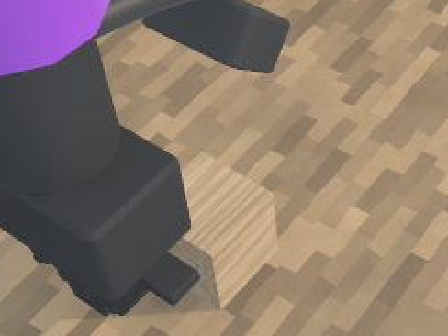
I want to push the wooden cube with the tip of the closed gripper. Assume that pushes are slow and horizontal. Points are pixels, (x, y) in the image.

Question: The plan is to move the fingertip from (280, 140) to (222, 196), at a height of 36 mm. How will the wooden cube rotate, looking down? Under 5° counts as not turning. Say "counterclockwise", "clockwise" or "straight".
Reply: straight
